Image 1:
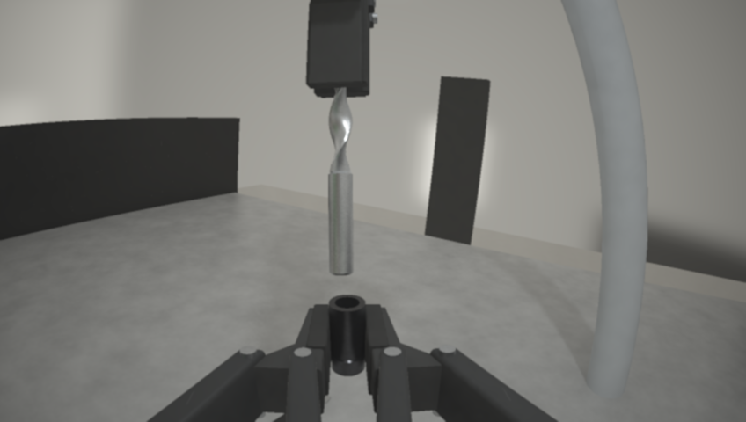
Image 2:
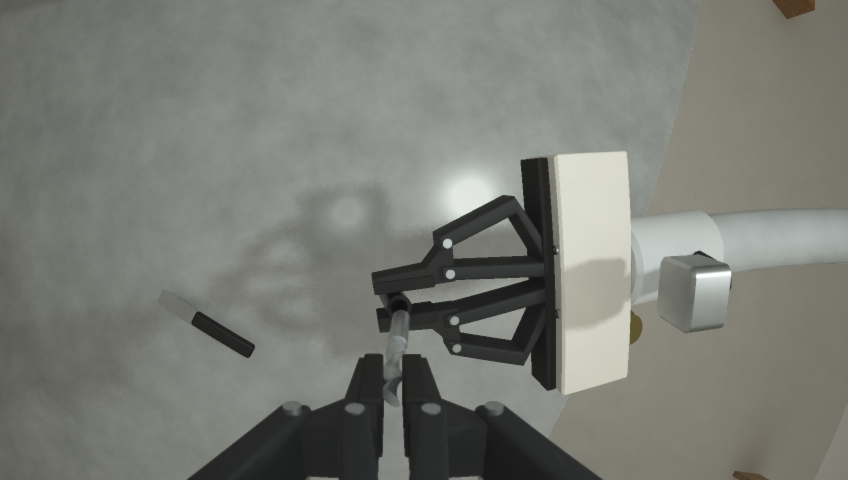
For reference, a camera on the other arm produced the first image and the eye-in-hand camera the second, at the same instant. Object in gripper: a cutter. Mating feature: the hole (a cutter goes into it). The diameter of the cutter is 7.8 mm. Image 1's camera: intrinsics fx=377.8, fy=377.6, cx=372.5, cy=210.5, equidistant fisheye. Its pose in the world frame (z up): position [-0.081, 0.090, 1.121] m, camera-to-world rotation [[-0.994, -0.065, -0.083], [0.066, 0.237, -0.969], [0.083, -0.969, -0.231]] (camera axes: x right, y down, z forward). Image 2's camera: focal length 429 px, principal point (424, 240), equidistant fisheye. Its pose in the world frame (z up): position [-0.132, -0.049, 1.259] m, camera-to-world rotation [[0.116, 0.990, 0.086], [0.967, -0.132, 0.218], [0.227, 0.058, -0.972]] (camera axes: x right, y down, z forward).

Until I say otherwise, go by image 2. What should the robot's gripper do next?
Tilt the cutter's tail end 13 degrees to the right, pivoting on its leading end. Shift the cutter 0.9 mm to the right and 1.8 mm toward the top of the picture. Then guide it straight in.
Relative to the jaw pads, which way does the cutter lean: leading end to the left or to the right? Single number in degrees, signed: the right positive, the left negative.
4
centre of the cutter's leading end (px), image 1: (341, 274)
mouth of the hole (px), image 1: (347, 302)
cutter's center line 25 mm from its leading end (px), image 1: (340, 195)
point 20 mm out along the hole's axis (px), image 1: (346, 244)
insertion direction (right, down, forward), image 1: [-0.02, 0.97, 0.24]
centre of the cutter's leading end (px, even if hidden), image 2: (401, 317)
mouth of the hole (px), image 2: (399, 307)
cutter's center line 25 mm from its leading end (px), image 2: (398, 338)
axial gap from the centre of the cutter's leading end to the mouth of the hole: 9.7 mm
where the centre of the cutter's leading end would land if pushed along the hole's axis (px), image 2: (397, 311)
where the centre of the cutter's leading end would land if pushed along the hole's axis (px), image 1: (341, 301)
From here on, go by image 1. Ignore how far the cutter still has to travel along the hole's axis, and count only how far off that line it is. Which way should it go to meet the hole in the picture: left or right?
Right
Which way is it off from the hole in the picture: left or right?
Left
